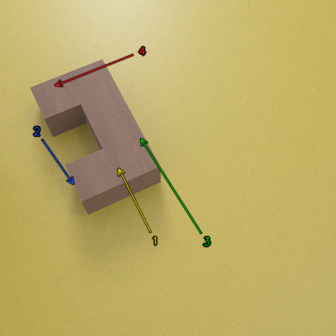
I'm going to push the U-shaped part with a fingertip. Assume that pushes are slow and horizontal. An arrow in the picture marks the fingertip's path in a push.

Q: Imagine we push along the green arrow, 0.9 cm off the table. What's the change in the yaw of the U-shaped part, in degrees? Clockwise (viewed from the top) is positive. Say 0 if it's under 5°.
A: -15
